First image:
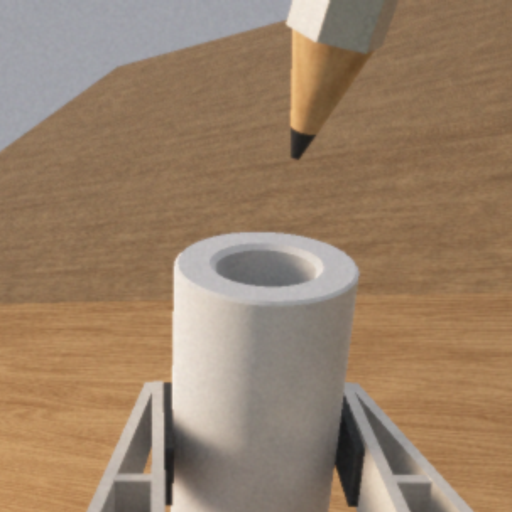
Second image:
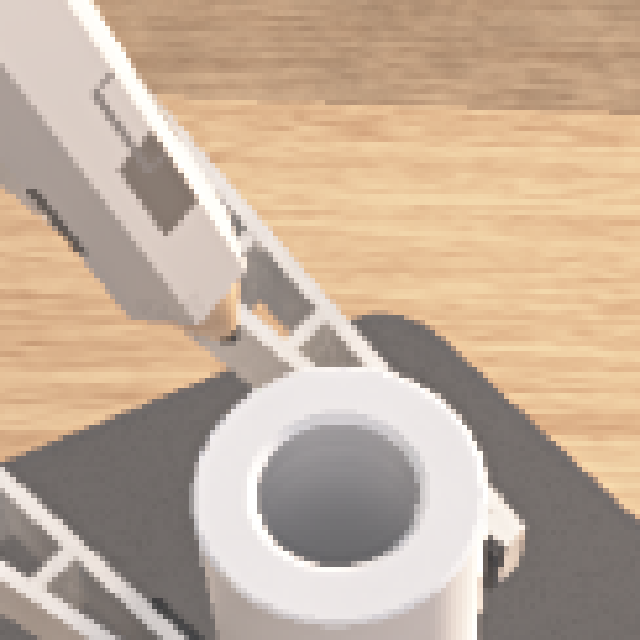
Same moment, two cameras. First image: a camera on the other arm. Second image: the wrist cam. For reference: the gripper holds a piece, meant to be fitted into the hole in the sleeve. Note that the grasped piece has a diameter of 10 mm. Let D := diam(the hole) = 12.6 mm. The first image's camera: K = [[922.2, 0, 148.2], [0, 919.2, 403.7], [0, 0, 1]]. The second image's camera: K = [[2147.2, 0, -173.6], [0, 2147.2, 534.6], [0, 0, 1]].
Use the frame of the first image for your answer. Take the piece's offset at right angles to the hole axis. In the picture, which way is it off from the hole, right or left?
right

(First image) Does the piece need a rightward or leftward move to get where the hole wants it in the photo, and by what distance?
Leftward, 2 mm

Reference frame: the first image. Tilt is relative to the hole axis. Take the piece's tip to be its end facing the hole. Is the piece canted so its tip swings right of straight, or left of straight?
Left

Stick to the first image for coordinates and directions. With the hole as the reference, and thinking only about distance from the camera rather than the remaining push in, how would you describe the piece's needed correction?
Further from the camera

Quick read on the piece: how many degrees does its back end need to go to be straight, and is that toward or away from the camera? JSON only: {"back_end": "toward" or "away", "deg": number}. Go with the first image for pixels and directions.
{"back_end": "away", "deg": 3.6}

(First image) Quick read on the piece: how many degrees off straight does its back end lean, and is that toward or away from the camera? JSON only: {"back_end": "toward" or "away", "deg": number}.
{"back_end": "toward", "deg": 3.6}
